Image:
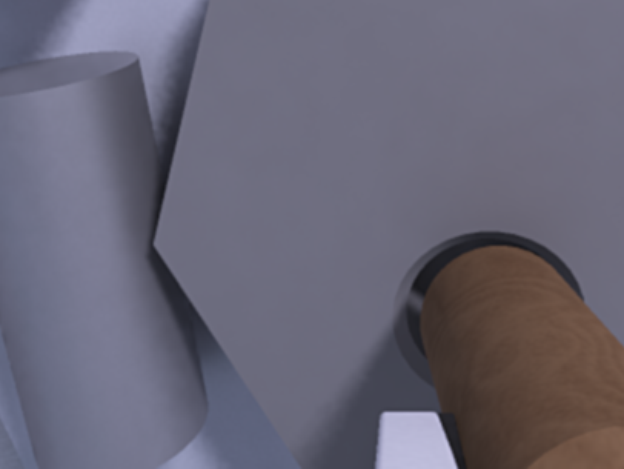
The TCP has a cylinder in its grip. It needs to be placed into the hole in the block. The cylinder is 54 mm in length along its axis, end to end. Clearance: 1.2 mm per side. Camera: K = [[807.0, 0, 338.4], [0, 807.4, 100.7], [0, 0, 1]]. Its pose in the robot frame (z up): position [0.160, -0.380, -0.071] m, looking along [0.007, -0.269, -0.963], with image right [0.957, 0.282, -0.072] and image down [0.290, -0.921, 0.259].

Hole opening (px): (488, 319)
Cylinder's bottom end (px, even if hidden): (494, 316)
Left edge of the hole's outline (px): (408, 333)
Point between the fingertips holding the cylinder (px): (561, 440)
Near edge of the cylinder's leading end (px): (481, 258)
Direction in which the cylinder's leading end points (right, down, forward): [0.00, -0.09, 1.00]
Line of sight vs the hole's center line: 31°
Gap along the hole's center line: 3 mm
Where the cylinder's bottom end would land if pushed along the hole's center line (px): (492, 304)
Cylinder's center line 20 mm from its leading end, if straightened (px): (514, 406)

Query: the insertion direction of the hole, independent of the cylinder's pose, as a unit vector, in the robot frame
[0.00, 0.00, -1.00]

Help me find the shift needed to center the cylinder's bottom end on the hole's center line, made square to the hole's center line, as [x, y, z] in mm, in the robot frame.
[0.3, -2.4, 0.0]

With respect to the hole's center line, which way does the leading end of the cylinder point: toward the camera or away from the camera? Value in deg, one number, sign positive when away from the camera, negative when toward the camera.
9

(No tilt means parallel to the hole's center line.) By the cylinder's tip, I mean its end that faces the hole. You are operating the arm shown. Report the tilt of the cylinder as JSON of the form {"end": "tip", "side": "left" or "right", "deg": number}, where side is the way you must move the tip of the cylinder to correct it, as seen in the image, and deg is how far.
{"end": "tip", "side": "right", "deg": 6}

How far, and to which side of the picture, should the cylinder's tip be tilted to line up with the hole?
6° to the right

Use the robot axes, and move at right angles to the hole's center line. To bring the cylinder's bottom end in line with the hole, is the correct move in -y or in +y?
-y

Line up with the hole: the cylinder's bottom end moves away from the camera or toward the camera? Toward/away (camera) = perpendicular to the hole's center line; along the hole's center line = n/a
Away

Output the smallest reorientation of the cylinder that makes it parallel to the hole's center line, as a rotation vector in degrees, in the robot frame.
[11, -1, 0]
